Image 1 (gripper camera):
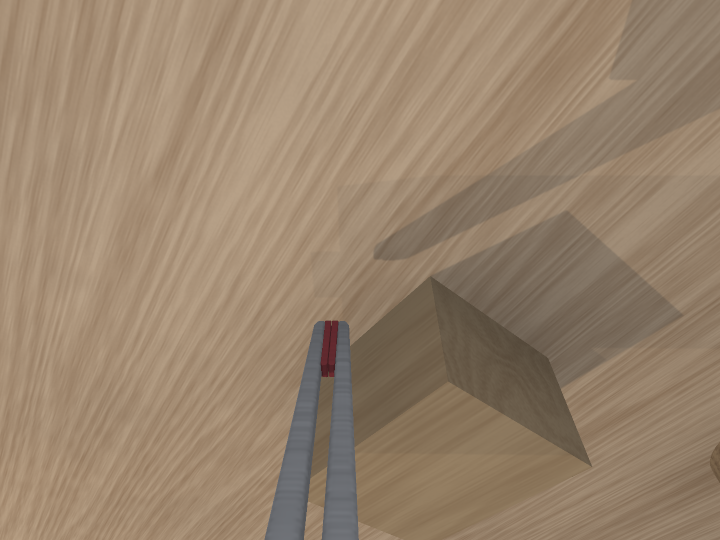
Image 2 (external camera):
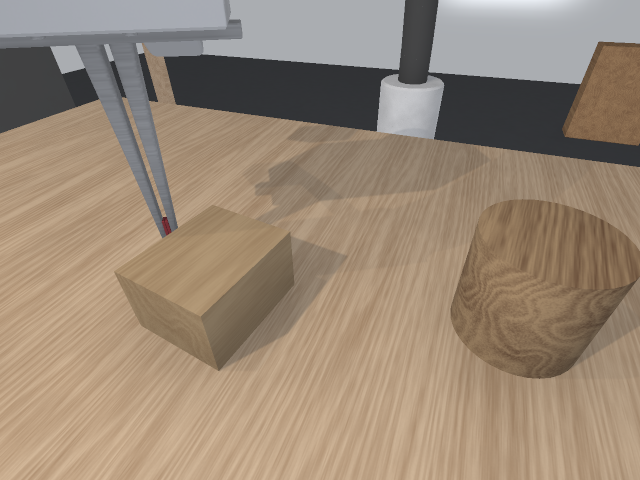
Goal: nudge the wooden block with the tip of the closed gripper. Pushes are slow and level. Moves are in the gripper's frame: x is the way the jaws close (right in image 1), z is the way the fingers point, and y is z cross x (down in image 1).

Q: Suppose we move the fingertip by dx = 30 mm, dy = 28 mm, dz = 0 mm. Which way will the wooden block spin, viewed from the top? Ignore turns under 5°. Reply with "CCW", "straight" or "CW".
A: CW

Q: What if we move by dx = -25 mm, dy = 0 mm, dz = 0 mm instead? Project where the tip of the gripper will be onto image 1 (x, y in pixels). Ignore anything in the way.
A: (241, 326)

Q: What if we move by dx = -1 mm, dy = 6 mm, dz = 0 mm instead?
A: (329, 342)

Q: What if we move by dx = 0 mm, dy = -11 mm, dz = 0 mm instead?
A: (330, 296)

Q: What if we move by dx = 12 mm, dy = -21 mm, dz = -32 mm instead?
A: (378, 362)

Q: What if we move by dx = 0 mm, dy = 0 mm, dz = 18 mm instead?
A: (335, 286)

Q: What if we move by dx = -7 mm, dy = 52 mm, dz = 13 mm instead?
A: (322, 407)
